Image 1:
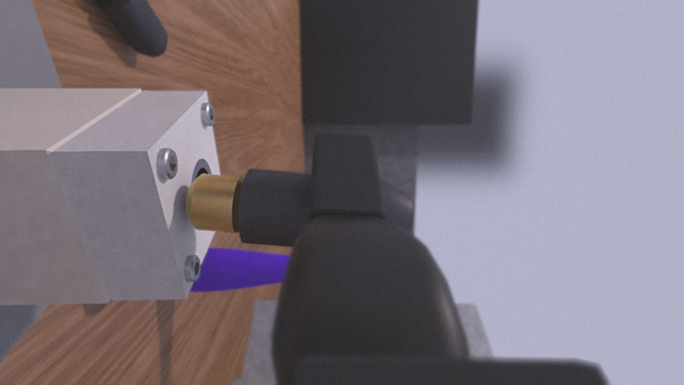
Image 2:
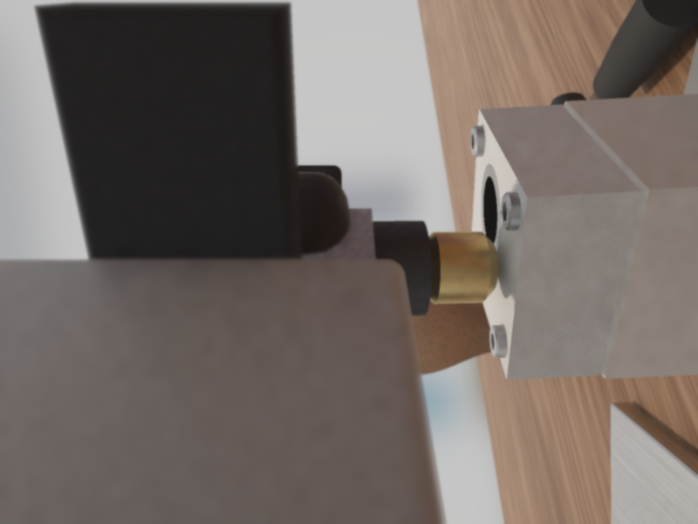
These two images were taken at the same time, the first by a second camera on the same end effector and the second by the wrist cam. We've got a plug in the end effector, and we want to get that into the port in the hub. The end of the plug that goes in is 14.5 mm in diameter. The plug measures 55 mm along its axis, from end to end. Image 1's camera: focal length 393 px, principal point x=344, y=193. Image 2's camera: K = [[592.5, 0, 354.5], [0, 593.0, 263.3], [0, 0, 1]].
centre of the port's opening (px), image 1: x=203, y=193
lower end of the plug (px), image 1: x=193, y=201
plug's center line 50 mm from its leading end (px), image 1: x=387, y=217
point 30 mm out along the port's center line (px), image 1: x=306, y=192
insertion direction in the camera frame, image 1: [-1.00, 0.01, -0.03]
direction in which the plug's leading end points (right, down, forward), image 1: [-1.00, -0.08, -0.02]
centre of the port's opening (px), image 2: x=490, y=211
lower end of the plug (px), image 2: x=491, y=266
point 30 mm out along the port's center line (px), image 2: x=352, y=218
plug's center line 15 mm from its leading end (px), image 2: x=417, y=268
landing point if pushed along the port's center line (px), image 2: x=501, y=266
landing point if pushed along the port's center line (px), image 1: x=185, y=201
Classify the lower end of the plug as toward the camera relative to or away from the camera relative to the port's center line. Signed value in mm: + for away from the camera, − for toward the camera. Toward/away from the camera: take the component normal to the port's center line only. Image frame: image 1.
-14.3
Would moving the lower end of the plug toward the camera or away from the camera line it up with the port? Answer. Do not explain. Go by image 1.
away
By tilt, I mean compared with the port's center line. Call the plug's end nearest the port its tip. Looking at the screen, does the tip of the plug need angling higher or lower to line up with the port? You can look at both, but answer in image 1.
Lower
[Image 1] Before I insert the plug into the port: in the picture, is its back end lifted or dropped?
Dropped
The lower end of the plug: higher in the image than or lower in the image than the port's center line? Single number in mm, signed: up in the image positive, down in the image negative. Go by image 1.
-2.0
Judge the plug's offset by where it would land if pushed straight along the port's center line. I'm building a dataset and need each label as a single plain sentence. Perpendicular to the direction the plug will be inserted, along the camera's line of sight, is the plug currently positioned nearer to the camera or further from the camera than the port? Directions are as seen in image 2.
It is positioned nearer to the camera.
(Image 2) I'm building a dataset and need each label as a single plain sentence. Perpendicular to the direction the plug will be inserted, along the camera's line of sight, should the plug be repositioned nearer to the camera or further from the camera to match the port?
It should be repositioned further from the camera.
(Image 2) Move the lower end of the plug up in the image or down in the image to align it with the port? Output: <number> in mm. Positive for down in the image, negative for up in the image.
-11.6
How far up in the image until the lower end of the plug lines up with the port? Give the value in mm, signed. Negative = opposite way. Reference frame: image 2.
11.6
